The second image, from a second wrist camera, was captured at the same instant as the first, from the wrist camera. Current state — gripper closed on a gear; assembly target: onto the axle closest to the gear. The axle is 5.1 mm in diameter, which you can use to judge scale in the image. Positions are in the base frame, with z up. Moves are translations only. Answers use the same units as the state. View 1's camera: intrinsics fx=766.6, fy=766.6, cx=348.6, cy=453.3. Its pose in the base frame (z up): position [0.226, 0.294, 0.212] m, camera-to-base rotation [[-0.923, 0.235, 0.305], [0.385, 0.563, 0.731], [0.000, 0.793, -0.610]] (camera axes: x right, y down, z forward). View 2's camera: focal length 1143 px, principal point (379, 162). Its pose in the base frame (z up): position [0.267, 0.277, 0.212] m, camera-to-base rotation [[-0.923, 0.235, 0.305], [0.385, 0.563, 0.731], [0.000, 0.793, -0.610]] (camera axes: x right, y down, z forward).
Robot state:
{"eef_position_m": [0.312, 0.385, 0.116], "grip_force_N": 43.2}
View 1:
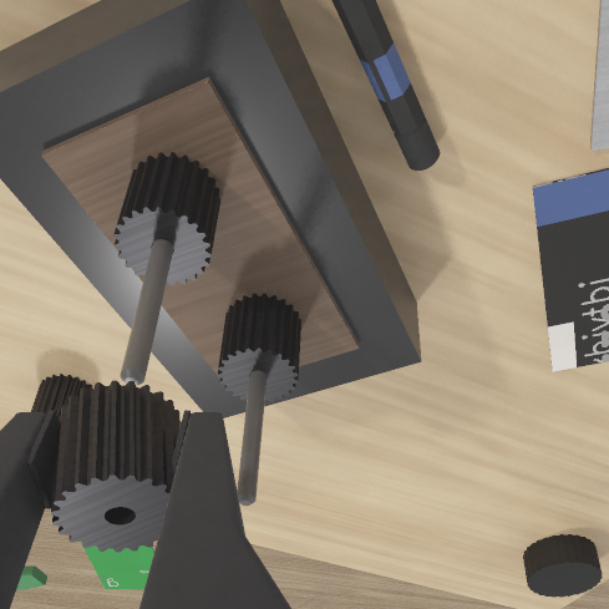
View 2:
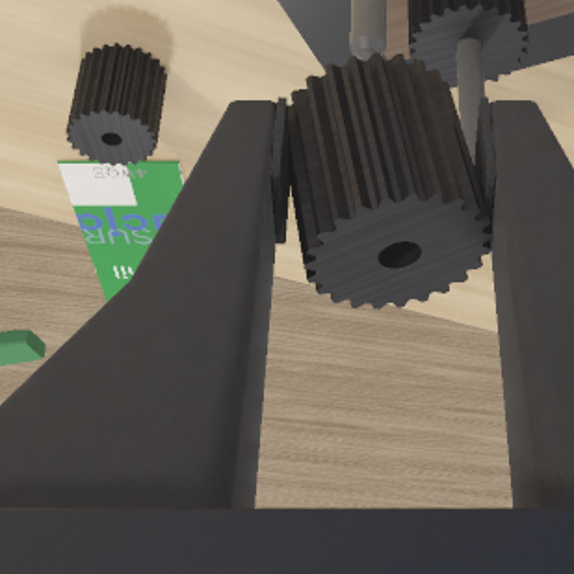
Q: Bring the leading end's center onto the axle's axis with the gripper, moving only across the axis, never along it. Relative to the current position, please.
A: [0.000, 0.000, 0.000]
